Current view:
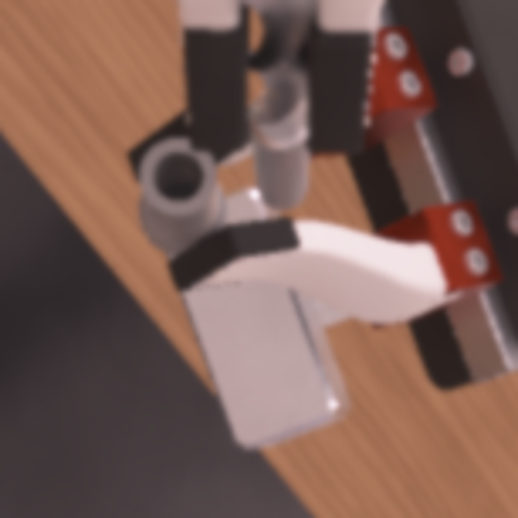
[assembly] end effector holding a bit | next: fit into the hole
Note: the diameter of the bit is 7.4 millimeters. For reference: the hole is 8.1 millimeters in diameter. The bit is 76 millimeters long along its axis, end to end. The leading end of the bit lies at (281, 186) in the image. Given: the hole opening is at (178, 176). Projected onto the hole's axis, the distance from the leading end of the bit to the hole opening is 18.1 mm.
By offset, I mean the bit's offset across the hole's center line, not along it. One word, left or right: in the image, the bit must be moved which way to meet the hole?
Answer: left
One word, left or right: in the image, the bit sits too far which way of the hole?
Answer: right
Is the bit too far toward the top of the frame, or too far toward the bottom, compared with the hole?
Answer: Too far toward the bottom
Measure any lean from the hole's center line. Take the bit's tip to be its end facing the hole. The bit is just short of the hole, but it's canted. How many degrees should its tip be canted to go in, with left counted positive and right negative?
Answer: +3°
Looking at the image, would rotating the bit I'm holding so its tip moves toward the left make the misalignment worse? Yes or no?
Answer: No
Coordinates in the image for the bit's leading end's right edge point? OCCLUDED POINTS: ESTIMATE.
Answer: (302, 186)
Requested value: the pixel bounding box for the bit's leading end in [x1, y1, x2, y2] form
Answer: [261, 166, 302, 206]
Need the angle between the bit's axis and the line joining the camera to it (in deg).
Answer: 14 degrees
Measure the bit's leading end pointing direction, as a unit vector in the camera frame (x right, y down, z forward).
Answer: [0.03, 0.06, 1.00]
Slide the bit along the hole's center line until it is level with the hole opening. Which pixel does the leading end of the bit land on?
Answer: (276, 216)
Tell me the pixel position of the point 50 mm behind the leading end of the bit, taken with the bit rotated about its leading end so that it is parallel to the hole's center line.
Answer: (302, 67)
